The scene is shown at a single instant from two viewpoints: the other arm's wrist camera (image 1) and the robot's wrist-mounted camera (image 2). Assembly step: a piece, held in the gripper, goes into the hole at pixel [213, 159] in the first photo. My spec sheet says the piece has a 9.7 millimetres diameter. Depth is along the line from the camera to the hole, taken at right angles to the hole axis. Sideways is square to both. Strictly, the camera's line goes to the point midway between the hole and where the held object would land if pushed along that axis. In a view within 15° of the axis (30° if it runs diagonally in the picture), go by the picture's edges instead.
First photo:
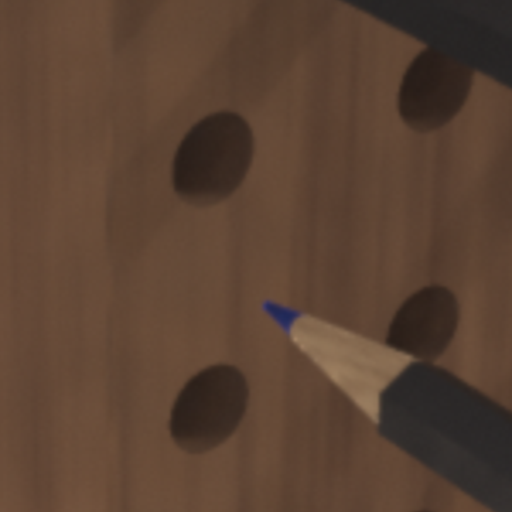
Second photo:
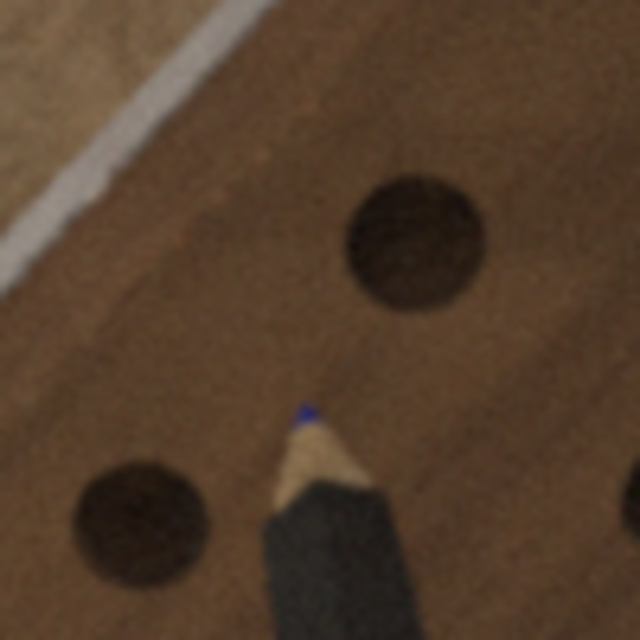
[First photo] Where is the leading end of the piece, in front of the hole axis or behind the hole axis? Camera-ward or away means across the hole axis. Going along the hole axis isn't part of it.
behind

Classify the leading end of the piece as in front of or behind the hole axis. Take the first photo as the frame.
behind

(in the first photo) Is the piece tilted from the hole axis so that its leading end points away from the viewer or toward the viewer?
toward
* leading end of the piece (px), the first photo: (266, 304)
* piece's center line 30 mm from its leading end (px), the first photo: (456, 431)
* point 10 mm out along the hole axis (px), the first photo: (271, 194)
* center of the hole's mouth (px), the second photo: (415, 244)
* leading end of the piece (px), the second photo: (306, 412)
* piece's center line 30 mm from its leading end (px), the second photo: (342, 591)
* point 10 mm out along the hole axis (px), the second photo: (433, 279)
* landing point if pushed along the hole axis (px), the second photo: (296, 374)
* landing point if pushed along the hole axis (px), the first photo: (214, 271)
